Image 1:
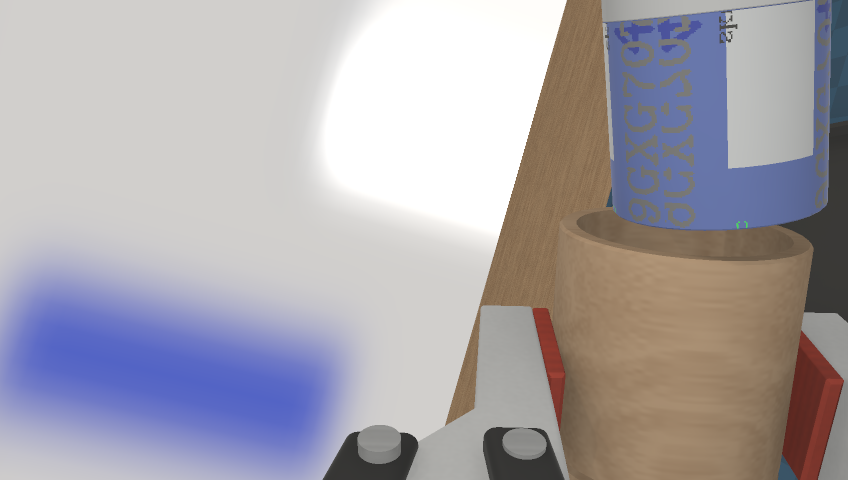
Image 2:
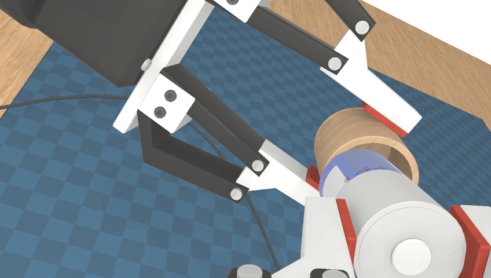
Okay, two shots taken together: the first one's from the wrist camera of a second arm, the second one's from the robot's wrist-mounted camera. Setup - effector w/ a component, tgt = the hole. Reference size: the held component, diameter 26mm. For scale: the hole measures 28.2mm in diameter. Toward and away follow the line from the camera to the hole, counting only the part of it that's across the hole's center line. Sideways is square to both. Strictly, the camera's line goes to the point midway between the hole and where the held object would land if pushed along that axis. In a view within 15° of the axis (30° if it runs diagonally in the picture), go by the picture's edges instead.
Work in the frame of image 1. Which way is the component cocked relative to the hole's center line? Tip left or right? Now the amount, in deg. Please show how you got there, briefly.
Tip at [715, 204]
20 mm back along its center line: [712, 47]
If it were straight, that would be at [734, 46]
The difference has a component of 22.5 px left
At about 8.6 px/mm, that's 22.5 / 8.6 = 2.6 mm
Its back end leans asin(2.6 / 20) = 7° that way, so its tip points right
=> Right, 7 deg

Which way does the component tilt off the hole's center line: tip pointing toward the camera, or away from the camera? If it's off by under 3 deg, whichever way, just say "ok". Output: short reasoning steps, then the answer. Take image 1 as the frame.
If it were straight, the component would be seen about 80° from end-on
It's seen about 76° from end-on
Its back end leans 80 - 76 = 4° toward the camera, so its tip points away from the camera
=> Away

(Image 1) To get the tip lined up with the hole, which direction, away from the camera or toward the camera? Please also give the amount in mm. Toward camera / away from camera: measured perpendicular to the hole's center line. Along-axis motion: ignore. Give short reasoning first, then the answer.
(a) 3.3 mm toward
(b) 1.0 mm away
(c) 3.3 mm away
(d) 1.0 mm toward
Image 1: tip at [715, 204], hole at [681, 229]
Image 2: tip at [357, 186], hole at [370, 181]
Let g be the gap along the axis, d the offset away from image 1's camera, and s the offset to the right in image 1
s ≈ 4.0 mm
In image 1 it looks 3.7 mm out along the axis: 0.98 g + 0.21 d = 3.7
In image 2 it looks -0.1 mm out along the axis: 0.47 g + 0.87 d + 0.16 s = -0.1
Solving: g = 4.5 mm, d = -3.3 mm
=> c
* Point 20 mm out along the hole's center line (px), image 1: [697, 80]
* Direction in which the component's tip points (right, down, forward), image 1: [0.12, 0.96, 0.26]
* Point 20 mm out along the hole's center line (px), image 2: [383, 209]
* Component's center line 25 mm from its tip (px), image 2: [378, 214]
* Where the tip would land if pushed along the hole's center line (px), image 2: [355, 180]
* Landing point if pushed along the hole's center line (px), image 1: [711, 237]
